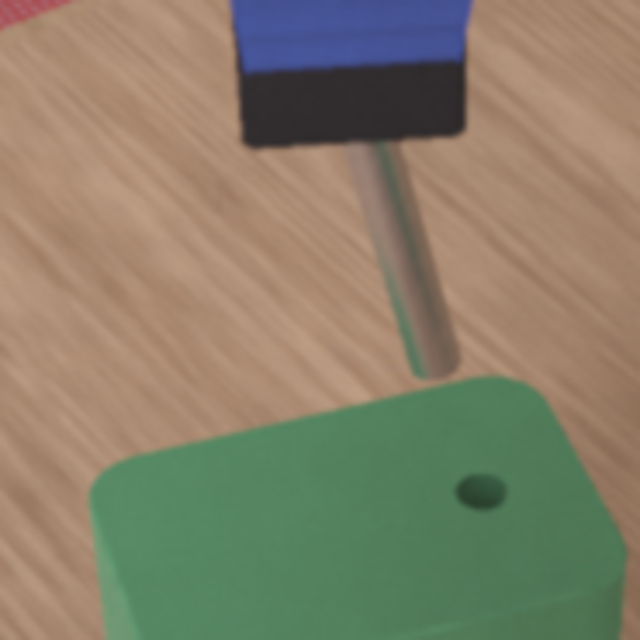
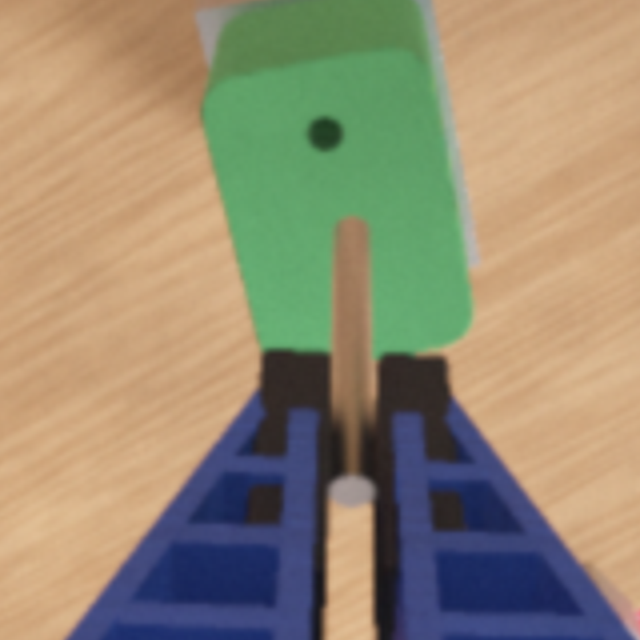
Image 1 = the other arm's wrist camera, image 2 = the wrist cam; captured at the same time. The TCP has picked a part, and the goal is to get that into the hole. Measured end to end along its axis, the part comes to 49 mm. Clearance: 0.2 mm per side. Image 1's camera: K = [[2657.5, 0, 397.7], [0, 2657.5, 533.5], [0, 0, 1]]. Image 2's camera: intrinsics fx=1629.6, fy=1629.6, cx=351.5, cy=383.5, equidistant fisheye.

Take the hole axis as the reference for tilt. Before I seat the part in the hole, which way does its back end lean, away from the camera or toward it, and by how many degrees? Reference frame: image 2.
Away from the camera, by 12 degrees.
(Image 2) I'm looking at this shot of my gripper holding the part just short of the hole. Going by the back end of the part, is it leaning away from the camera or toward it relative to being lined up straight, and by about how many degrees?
Away from the camera, 12°
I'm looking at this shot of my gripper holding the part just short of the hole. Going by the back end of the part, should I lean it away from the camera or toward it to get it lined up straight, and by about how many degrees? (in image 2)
Toward the camera, 12°
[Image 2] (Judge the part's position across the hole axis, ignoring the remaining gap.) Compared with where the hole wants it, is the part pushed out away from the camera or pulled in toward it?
Pushed out
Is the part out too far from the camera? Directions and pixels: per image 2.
Yes
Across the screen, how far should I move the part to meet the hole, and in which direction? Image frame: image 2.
4 mm to the left
